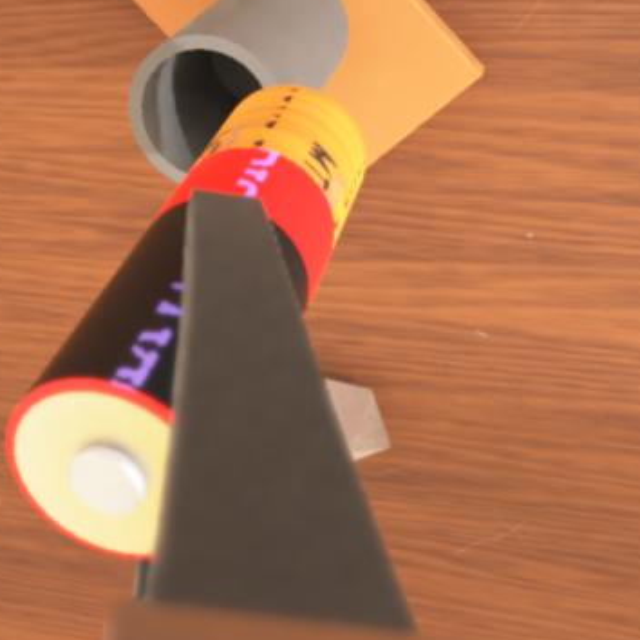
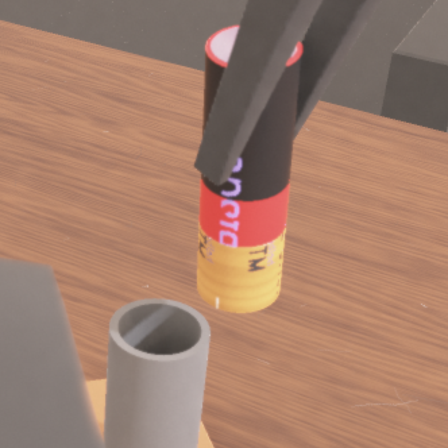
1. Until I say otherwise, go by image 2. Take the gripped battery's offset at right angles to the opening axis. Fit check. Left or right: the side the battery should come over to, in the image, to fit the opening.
Left
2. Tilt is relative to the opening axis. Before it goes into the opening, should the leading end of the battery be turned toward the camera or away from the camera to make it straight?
toward
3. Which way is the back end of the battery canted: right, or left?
It's canted left.
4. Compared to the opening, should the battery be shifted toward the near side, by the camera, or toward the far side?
Toward the far side, 5.2 mm.
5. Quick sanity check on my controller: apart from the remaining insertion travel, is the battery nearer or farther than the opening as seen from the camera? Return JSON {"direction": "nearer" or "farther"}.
{"direction": "nearer"}
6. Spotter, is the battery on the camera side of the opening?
Yes
